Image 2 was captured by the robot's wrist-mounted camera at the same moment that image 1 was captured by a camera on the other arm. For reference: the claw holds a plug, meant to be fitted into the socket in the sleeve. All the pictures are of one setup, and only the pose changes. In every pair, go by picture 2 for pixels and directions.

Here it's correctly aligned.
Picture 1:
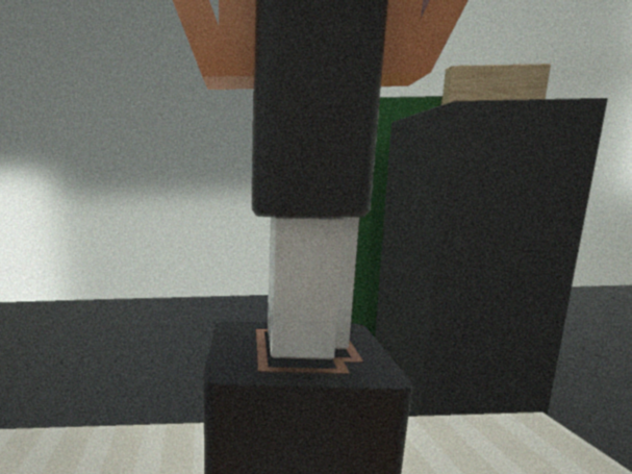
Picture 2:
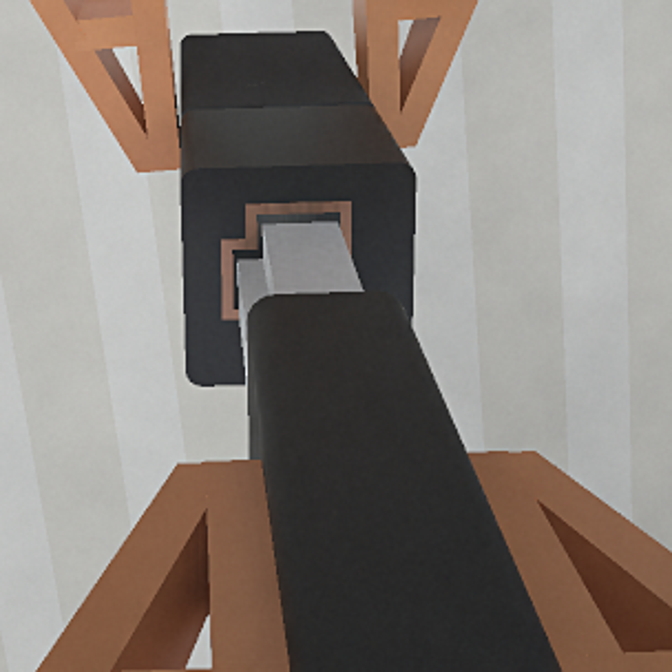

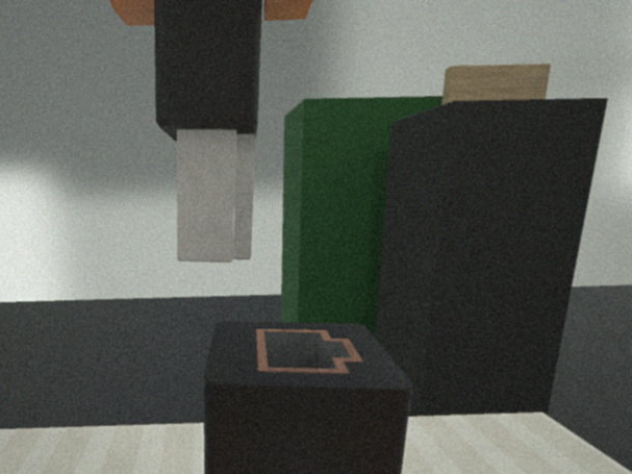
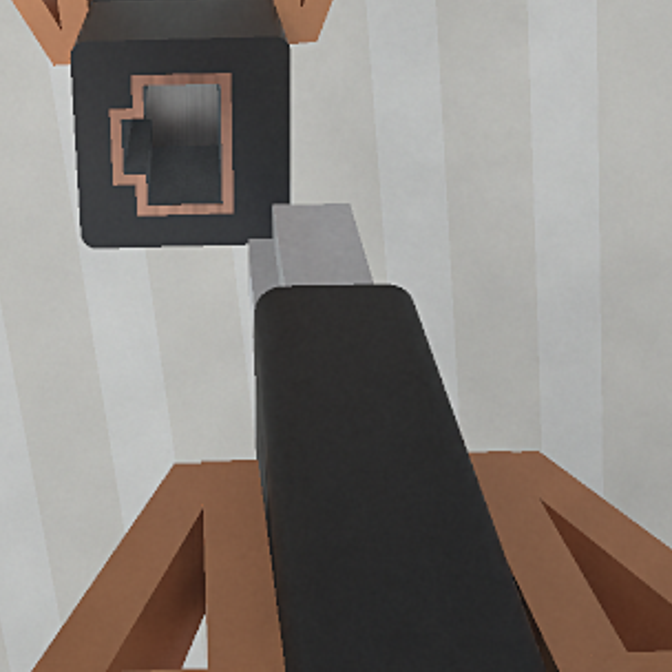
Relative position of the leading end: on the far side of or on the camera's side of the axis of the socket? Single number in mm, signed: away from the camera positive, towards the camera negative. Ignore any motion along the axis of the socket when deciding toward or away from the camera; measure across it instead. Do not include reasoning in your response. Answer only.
8.4

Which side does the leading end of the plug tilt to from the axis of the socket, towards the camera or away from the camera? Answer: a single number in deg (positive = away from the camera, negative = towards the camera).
-2

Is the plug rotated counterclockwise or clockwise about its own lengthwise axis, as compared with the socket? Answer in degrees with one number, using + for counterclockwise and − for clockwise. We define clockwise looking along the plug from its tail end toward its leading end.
0

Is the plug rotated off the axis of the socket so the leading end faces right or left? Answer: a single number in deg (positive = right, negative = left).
1

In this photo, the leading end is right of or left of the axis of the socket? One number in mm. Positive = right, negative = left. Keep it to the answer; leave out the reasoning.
10.3

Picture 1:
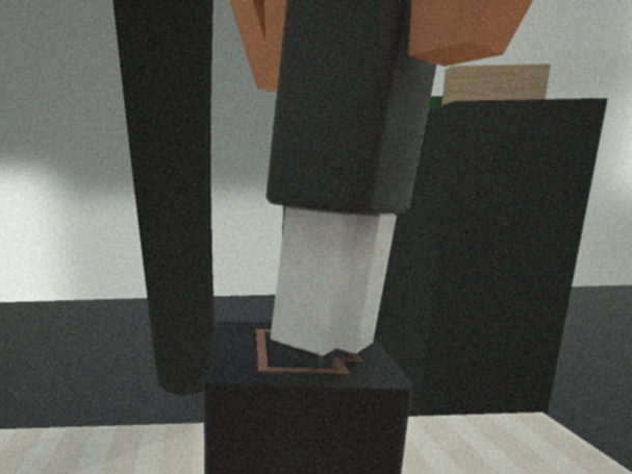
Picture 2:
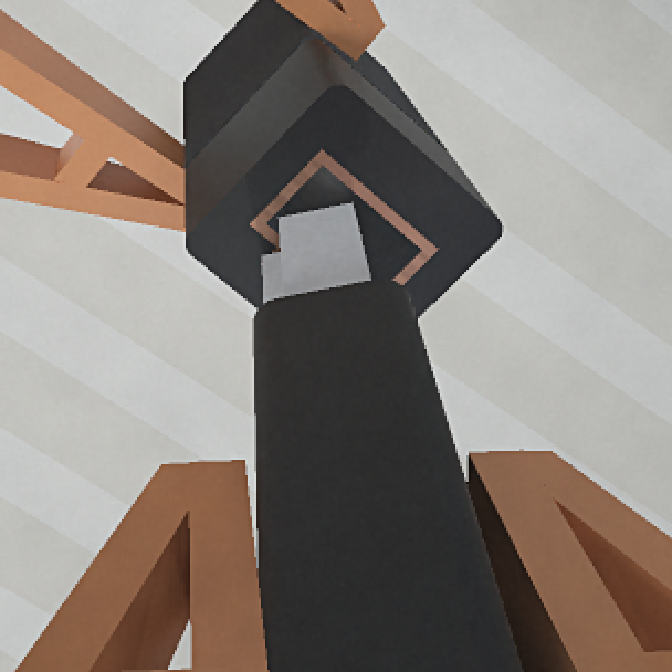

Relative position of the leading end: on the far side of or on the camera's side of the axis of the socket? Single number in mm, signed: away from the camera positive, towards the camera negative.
1.5

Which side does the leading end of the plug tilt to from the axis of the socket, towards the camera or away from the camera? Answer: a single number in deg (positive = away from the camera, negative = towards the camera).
-2

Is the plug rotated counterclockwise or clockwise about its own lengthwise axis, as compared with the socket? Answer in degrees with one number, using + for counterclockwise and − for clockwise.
-34

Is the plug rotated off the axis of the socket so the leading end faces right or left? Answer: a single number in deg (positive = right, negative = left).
4

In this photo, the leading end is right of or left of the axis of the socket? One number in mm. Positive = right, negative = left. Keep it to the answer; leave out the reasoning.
-2.2

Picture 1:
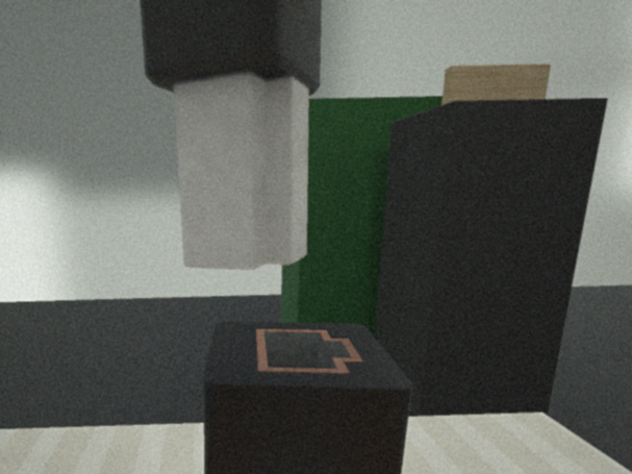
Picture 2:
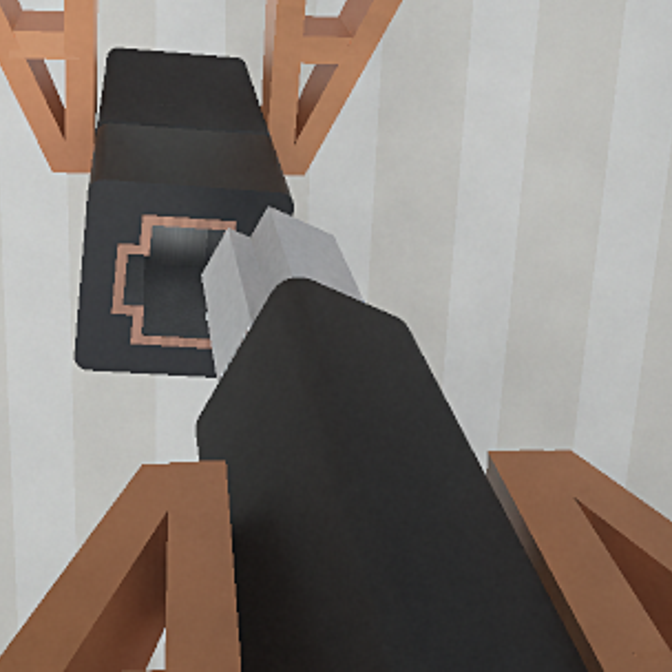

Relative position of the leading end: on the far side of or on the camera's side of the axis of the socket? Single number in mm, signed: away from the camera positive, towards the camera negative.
-6.3

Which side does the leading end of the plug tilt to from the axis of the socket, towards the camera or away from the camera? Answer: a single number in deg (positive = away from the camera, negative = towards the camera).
-1

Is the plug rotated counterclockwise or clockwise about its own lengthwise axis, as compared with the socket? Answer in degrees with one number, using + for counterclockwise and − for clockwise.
-22

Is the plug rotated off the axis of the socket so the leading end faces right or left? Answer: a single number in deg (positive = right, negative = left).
-2

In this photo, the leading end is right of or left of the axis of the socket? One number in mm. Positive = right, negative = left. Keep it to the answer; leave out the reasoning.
8.2
